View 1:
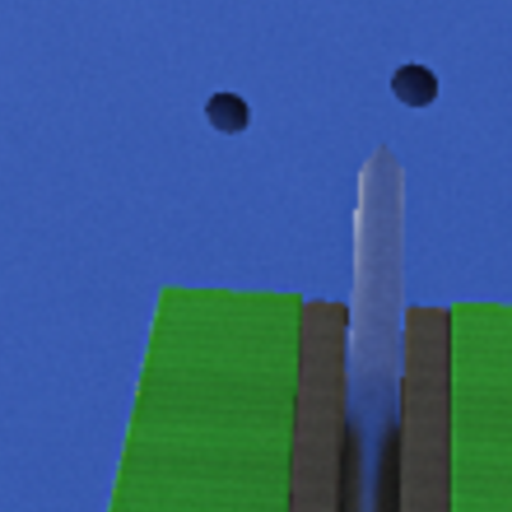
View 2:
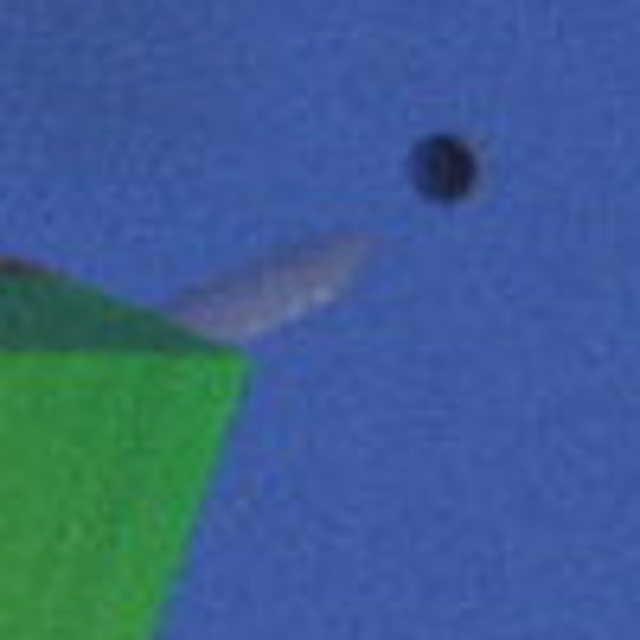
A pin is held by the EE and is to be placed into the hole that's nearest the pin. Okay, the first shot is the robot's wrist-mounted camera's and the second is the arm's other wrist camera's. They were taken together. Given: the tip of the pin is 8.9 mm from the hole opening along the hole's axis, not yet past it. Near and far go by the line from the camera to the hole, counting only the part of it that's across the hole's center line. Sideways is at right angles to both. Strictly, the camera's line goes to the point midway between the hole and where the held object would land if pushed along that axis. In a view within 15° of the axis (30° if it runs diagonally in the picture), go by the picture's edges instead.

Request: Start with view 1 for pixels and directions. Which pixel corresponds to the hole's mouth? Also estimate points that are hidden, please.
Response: (415, 85)
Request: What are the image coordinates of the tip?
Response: (382, 145)
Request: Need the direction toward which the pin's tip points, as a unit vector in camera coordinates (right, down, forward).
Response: [0.09, -0.36, 0.93]
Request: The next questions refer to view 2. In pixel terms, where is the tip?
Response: (367, 242)
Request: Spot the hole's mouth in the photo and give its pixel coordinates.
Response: (441, 168)
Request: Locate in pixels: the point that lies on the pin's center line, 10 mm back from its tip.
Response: (223, 308)
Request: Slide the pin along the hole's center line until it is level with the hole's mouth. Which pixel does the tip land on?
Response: (431, 176)
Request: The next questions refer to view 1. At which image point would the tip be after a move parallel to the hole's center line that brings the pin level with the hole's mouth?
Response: (420, 80)
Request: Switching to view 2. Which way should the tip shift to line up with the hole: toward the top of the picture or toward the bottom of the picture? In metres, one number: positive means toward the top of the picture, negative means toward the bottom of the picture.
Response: 0.0003
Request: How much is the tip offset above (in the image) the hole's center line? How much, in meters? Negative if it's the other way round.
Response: -0.0003
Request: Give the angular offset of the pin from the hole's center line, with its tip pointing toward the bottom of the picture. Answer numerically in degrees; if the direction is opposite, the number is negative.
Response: 2
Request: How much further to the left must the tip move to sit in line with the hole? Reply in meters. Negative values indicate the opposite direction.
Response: -0.0004
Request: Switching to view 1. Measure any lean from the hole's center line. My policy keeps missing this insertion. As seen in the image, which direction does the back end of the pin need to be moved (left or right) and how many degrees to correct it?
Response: Left, 12 degrees
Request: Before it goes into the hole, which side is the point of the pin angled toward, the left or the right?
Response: It's angled toward the left.
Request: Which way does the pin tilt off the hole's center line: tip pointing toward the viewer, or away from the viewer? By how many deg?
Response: away, 7°
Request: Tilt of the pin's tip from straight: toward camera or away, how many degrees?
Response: Away, 7°
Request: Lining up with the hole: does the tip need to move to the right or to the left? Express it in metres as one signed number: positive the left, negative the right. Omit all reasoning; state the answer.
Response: 0.0001
